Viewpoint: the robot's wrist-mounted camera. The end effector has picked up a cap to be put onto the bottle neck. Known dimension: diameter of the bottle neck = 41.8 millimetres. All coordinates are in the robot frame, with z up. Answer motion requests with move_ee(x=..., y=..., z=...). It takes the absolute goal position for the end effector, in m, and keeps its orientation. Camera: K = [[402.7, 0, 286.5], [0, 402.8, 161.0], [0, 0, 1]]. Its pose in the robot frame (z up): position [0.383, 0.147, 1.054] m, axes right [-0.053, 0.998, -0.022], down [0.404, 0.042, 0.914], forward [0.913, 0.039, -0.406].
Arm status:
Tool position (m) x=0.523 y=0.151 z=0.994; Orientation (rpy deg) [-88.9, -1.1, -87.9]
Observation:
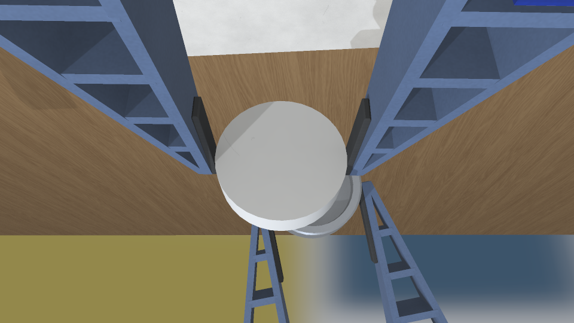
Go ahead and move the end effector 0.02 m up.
move_ee(x=0.523, y=0.151, z=1.014)
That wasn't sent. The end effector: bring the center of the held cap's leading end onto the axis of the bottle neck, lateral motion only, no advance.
move_ee(x=0.523, y=0.164, z=0.997)
